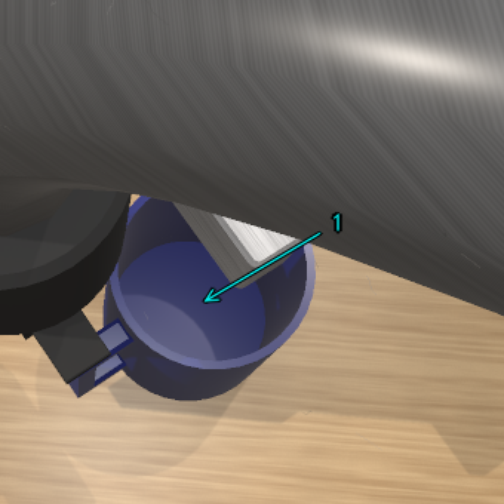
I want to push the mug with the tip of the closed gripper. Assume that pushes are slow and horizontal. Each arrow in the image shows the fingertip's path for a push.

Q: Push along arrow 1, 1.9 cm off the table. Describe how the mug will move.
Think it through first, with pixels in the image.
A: The push goes from (319, 233) to (205, 300).
In the image, it goes mostly left.
The center of mass is at (185, 305). Projected to the push's height, it's at (180, 316).
The push's line passes through the center of mass.
Pushing left, through the center of mass, slides it with almost no turn.
Answer: It slides along with almost no turn.
